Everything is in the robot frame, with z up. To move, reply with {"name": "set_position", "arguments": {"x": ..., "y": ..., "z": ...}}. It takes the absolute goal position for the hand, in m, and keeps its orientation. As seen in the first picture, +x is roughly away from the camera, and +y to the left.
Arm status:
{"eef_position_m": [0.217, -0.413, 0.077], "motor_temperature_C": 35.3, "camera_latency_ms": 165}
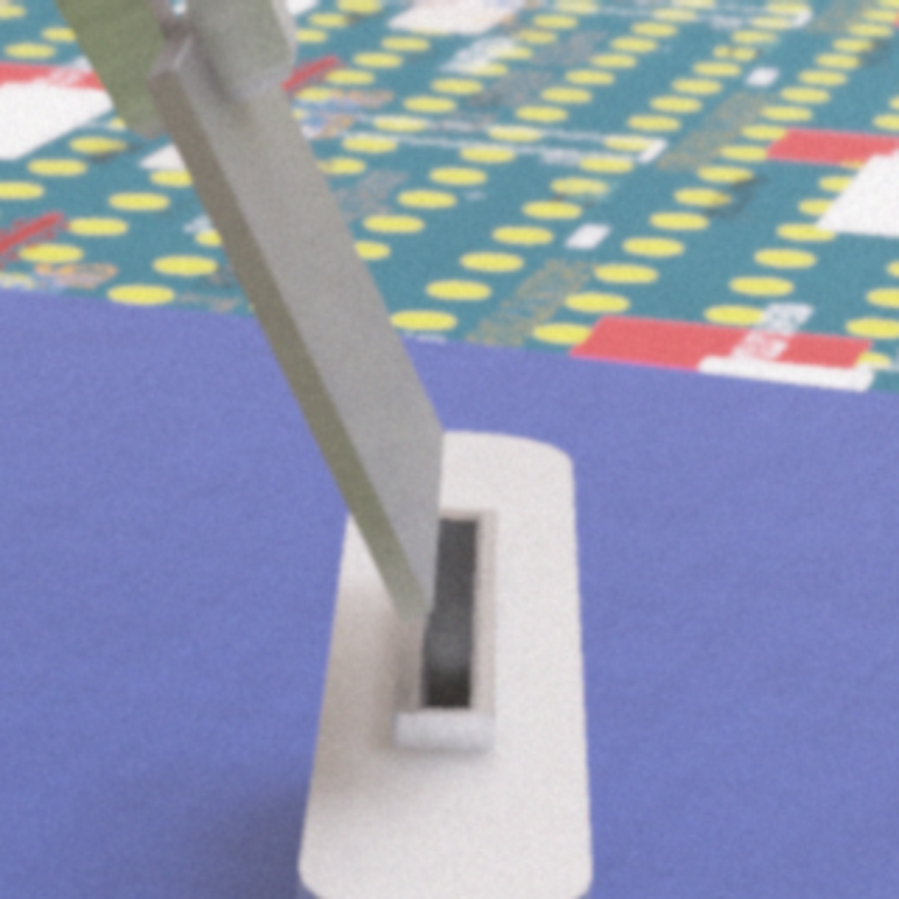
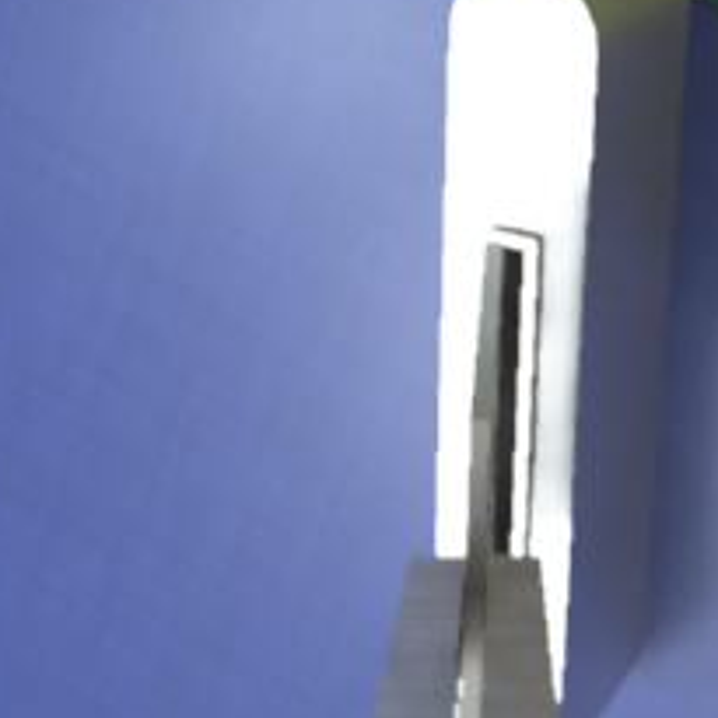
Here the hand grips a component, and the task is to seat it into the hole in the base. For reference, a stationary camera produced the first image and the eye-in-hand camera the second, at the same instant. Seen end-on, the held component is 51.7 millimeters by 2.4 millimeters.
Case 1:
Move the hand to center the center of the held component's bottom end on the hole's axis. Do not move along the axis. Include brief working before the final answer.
Now at [0.217, -0.413, 0.077]
Move by [0.006, -0.002, 0.000]
x: 0.217 + 0.006 = 0.223
y: -0.413 - 0.002 = -0.415
z: 0.077 + 0.000 = 0.077
Final answer: {"name": "set_position", "arguments": {"x": 0.223, "y": -0.415, "z": 0.077}}

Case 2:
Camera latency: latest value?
165 ms
